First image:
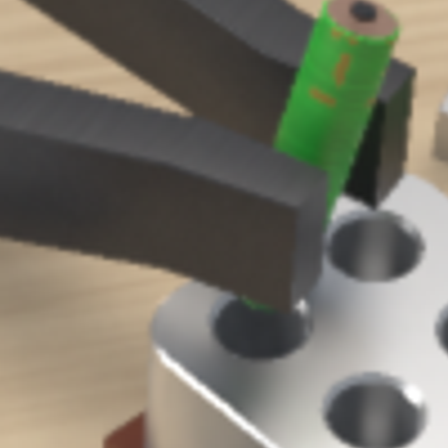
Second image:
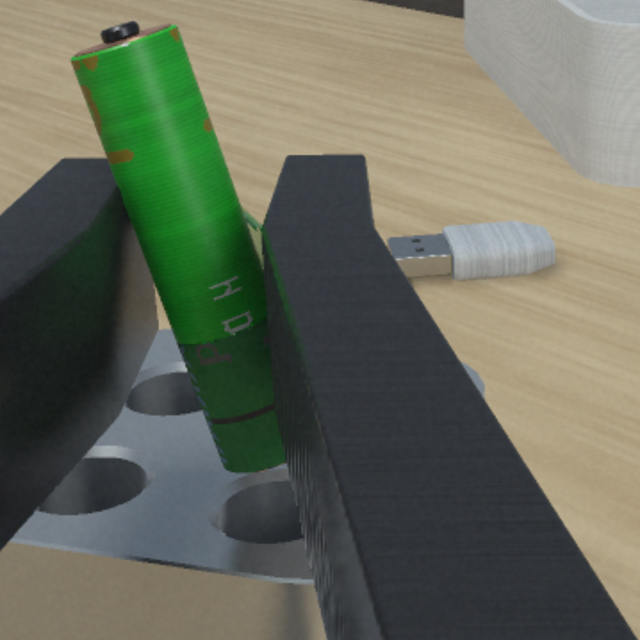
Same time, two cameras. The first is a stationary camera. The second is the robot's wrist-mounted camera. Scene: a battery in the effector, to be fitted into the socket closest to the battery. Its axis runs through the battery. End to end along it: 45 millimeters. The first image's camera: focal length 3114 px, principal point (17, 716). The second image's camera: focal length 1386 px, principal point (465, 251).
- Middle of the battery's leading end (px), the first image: (263, 289)
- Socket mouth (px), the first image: (261, 321)
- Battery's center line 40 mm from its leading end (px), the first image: (352, 42)
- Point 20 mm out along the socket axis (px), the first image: (271, 219)
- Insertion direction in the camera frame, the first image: [0.00, 0.58, 0.82]
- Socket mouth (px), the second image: (277, 504)
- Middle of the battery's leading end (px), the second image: (273, 450)
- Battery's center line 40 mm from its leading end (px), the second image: (137, 79)
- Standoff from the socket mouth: 6.5 mm
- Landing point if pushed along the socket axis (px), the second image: (277, 504)
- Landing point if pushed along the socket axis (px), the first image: (260, 321)
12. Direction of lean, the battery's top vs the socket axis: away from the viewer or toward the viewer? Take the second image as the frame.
Away
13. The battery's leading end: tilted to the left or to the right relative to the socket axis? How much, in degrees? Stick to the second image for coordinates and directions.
Right, 15°
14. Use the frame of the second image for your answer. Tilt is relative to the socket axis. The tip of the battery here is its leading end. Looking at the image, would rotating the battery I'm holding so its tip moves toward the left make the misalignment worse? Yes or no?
No
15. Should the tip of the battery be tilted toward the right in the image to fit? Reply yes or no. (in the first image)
yes
